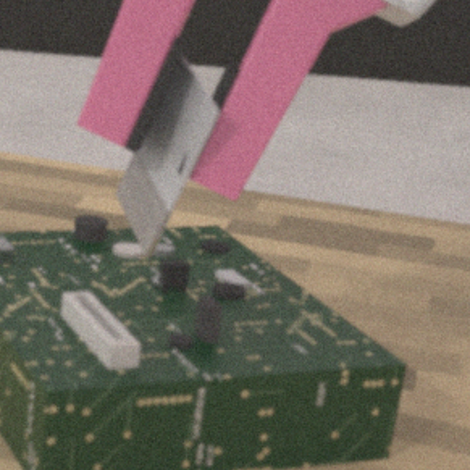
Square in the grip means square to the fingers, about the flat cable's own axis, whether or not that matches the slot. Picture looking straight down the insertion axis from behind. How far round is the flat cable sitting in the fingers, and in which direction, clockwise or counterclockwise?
27° counterclockwise

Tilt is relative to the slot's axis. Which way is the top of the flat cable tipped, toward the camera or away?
toward

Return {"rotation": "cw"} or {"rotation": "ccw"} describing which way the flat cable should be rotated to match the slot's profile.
{"rotation": "ccw"}

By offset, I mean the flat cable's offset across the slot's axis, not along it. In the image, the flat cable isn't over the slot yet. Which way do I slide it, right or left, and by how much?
Left, 5 mm

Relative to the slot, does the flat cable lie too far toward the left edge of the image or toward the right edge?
It lies too far toward the right edge.

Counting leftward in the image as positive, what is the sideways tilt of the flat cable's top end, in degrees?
-18°

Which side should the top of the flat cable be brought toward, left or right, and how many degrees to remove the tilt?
Left, 18°

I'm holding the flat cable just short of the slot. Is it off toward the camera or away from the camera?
It's off away from the camera.

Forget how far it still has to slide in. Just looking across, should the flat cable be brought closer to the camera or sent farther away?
closer

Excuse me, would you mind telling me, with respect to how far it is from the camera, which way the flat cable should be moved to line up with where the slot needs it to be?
Nearer the camera
